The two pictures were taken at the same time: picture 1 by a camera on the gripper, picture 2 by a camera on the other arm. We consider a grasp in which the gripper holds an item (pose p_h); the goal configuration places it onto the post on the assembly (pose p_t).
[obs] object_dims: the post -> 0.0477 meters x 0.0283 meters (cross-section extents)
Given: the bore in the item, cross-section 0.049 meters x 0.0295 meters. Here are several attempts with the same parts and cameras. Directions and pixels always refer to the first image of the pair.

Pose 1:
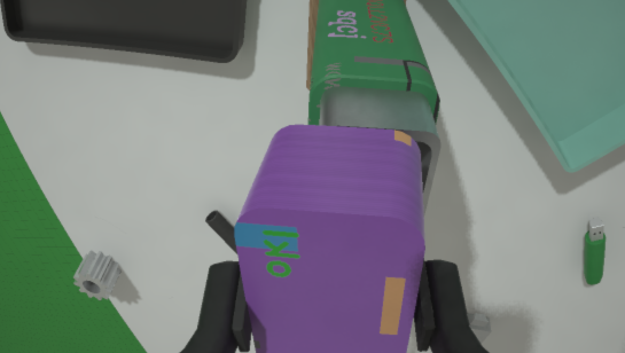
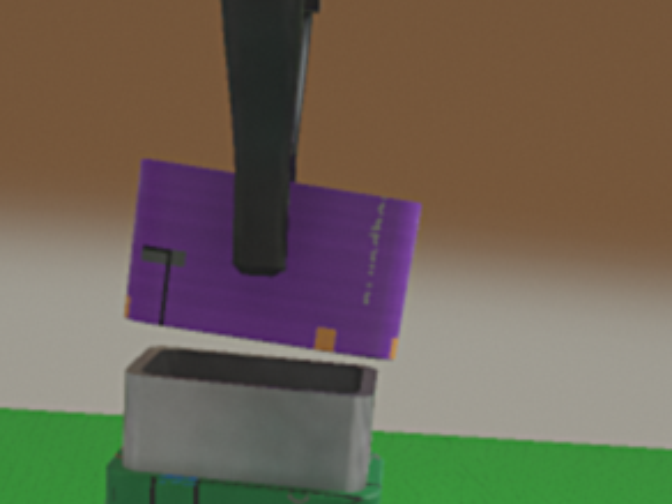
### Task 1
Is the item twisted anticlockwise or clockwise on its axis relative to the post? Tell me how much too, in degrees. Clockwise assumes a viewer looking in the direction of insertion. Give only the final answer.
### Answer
4° anticlockwise
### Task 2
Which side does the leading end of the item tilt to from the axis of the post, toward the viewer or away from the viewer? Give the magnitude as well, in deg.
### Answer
4° away
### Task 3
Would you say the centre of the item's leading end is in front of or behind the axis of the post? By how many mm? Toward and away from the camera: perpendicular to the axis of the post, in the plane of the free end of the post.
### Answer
0.9 mm in front
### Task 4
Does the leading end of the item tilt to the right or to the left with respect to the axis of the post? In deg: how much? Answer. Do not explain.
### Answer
6° right
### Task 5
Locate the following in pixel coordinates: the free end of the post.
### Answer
x=371, y=207
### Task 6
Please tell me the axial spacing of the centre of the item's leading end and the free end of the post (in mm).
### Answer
5.8

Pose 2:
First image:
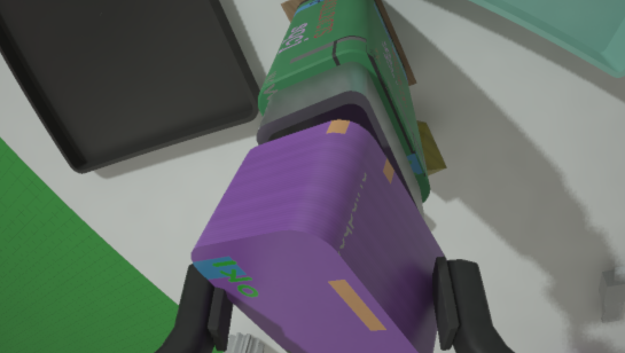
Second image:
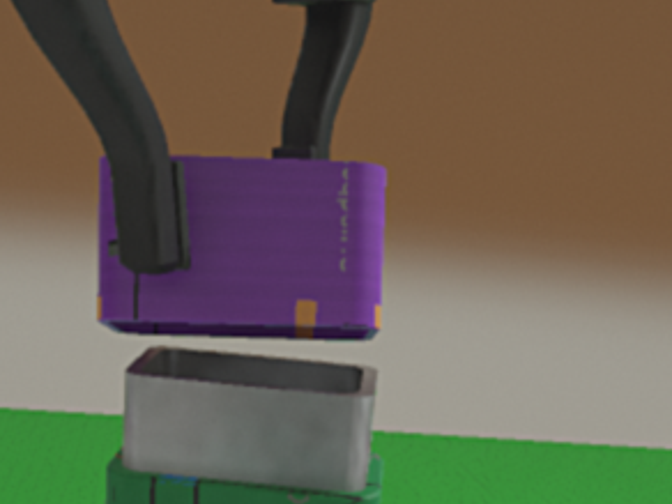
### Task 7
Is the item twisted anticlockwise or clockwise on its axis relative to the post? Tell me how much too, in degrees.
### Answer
5° anticlockwise
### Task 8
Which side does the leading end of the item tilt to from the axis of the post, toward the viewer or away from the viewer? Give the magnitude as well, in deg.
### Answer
11° toward
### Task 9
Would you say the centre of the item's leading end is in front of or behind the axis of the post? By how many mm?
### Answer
3.0 mm behind
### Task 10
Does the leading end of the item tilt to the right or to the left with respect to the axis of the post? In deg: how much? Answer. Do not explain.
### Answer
13° right
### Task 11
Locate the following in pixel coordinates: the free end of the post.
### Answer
x=346, y=188
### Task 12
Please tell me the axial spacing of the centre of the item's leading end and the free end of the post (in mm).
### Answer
7.3

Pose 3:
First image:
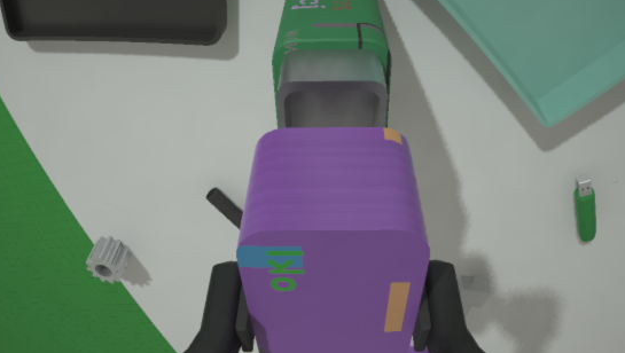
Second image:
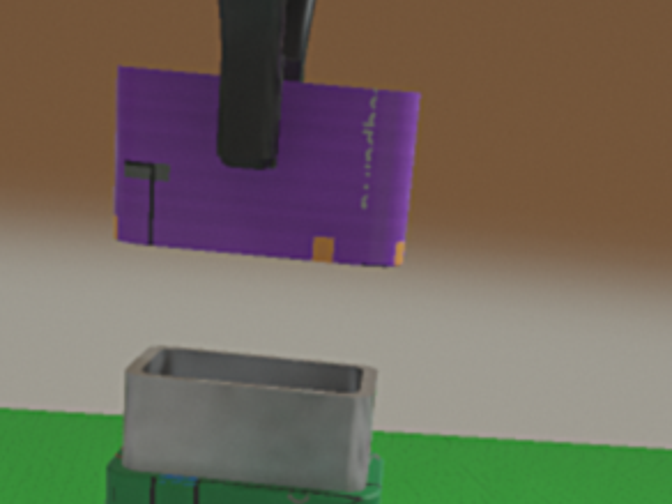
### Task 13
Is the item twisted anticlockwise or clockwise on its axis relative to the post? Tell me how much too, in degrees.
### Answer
0°
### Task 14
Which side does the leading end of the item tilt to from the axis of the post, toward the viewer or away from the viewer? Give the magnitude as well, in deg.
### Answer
0°
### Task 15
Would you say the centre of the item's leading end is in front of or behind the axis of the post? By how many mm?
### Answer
0.0 mm
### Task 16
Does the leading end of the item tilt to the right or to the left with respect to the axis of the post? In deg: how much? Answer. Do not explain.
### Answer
0°
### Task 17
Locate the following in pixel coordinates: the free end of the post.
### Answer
x=332, y=156
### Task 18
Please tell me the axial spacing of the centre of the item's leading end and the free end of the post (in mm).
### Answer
24.2
